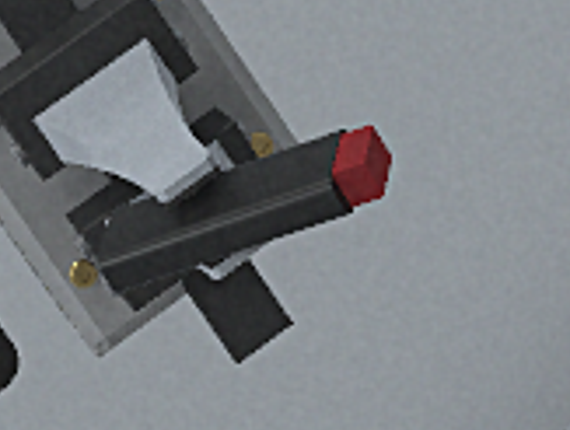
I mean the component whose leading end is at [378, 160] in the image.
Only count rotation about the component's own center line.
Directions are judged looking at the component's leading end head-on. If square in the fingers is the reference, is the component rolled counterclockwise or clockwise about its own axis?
counterclockwise
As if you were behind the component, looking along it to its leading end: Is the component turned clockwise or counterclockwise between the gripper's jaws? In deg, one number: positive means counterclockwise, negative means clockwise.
-11
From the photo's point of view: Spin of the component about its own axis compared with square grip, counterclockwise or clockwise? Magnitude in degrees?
11° counterclockwise
